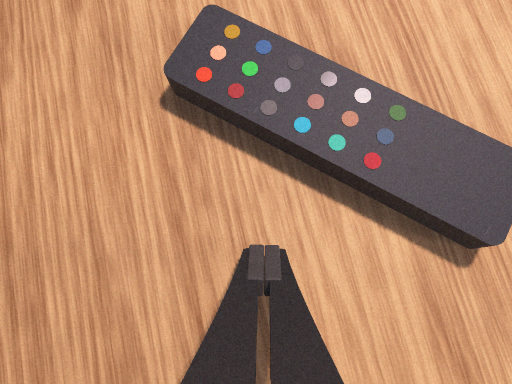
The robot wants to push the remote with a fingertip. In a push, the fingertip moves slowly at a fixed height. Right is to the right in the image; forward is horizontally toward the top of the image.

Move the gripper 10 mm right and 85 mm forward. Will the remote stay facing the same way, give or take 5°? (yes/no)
no
